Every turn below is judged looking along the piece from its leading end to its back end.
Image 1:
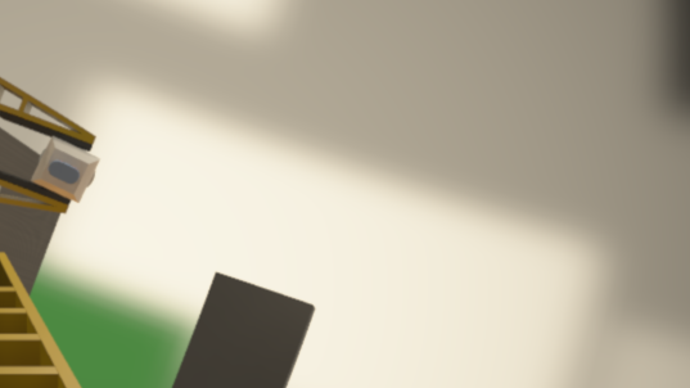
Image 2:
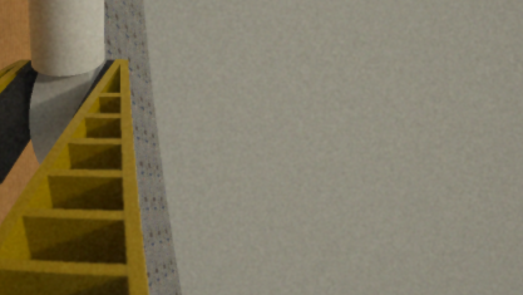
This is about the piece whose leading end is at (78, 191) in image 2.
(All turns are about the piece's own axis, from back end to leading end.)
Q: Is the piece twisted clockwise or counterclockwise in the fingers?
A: clockwise
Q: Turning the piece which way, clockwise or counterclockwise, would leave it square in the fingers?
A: counterclockwise
